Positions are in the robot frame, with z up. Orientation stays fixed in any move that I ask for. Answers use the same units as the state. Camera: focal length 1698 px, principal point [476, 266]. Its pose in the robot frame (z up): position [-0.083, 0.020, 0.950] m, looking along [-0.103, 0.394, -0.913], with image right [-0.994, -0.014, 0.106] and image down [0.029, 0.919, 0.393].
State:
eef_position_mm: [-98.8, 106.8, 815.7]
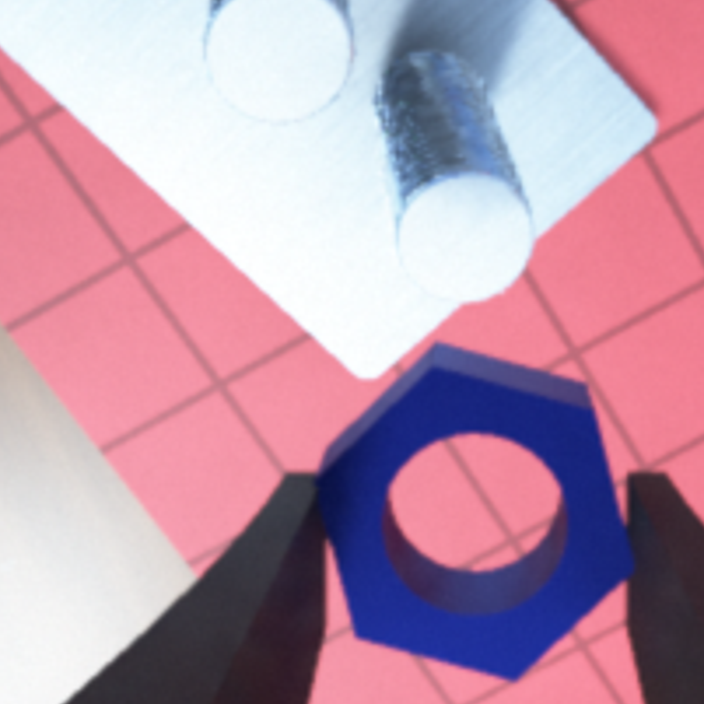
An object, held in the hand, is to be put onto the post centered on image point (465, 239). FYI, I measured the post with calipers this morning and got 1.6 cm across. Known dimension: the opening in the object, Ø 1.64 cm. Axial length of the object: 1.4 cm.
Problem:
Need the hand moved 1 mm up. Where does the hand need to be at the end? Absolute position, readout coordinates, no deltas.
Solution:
[-98.8, 106.8, 816.7]
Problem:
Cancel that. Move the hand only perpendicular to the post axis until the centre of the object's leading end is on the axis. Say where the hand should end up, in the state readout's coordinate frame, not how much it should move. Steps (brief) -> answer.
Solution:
Now at [-98.8, 106.8, 815.7]
Move by [-1.8, -13.8, 0.0]
x: -98.8 - 1.8 = -100.6
y: 106.8 - 13.8 = 93.0
z: 815.7 + 0.0 = 815.7
Final answer: [-100.6, 93.0, 815.7]
